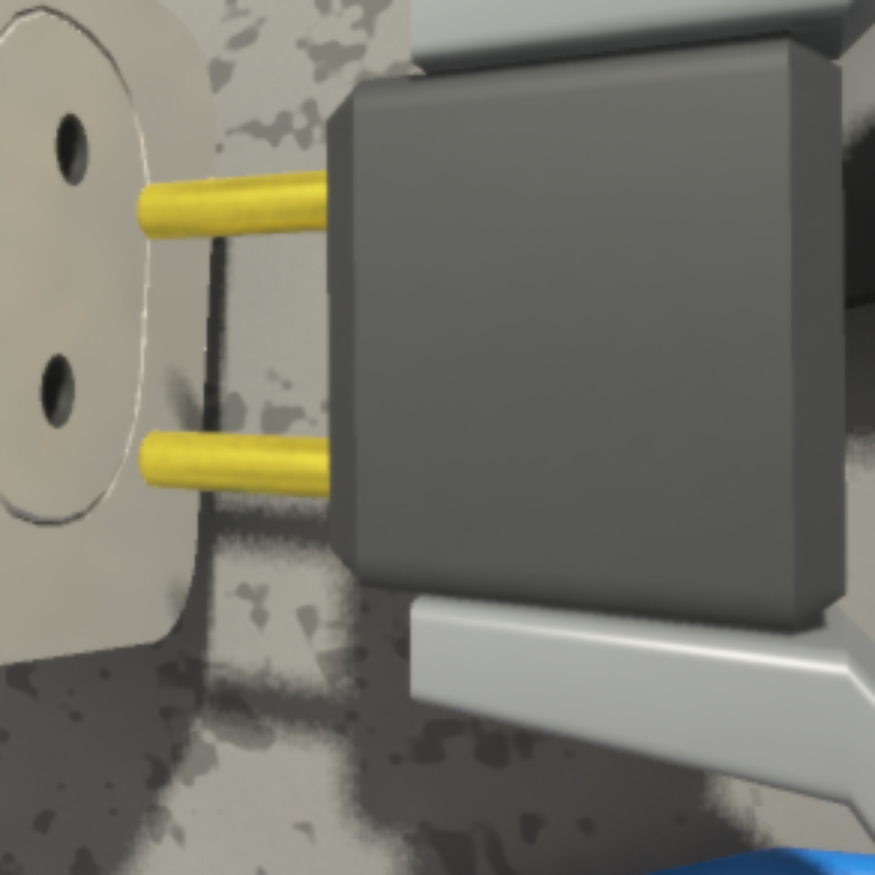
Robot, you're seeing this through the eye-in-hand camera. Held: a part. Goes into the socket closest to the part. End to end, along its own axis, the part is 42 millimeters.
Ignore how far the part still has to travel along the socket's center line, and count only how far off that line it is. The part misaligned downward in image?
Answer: Yes
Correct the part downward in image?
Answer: No
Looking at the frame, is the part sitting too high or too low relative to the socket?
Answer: Too low
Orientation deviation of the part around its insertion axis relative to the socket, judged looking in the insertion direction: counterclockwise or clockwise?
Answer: counterclockwise
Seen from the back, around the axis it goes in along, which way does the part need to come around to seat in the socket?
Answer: Clockwise
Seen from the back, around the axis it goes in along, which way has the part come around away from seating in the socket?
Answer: Counterclockwise
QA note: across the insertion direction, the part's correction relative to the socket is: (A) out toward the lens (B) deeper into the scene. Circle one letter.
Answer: A
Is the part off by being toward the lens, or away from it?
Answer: Away from the lens, 3.1 mm.
